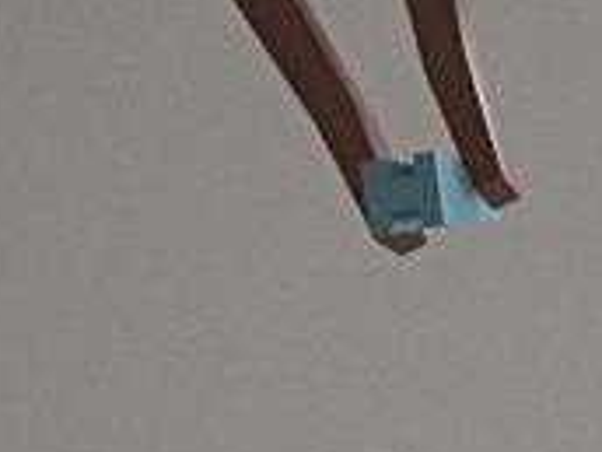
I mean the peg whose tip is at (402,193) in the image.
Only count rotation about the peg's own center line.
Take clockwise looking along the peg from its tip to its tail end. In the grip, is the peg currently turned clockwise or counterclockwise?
clockwise

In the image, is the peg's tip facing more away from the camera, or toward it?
toward
